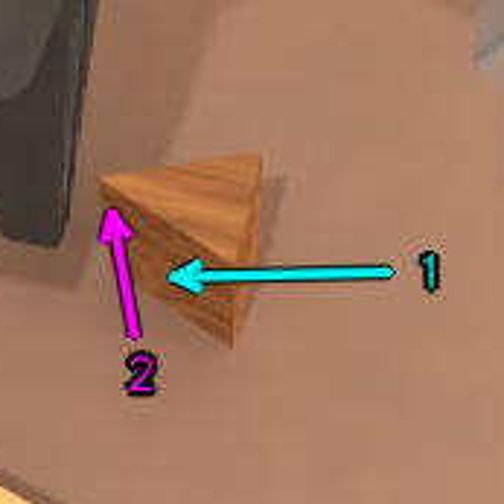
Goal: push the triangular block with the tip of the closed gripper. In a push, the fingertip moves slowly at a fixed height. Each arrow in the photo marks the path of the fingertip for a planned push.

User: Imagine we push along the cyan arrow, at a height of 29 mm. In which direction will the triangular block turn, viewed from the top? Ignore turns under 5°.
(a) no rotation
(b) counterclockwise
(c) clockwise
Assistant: c
